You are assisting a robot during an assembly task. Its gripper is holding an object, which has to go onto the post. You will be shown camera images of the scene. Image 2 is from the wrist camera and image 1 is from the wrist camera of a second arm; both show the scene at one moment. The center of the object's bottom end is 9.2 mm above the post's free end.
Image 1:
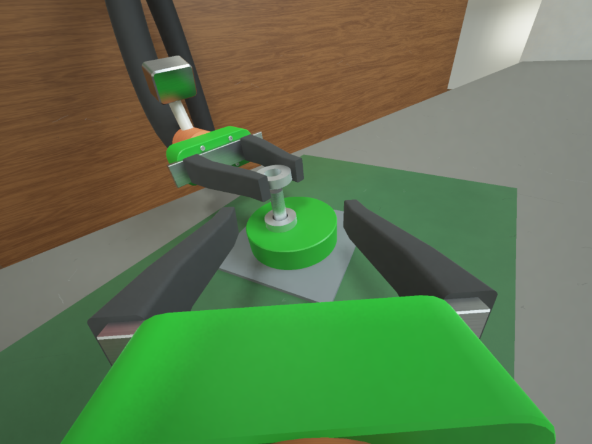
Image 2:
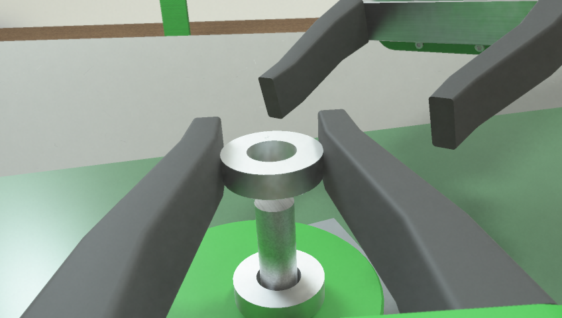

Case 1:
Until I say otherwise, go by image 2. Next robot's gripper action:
It's lined up and straight, so guide it straight on.
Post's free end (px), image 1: (275,190)
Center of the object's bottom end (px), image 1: (274,181)
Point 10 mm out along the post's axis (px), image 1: (273,180)
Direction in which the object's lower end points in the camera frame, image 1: [0.11, 0.80, 0.60]
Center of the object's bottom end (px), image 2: (273,174)
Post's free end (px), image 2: (274,201)
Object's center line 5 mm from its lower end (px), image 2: (272,160)
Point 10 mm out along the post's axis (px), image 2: (272,173)
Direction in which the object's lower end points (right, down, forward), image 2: [0.04, 0.91, 0.42]
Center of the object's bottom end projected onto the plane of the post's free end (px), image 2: (274,200)
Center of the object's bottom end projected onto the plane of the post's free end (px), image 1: (275,190)
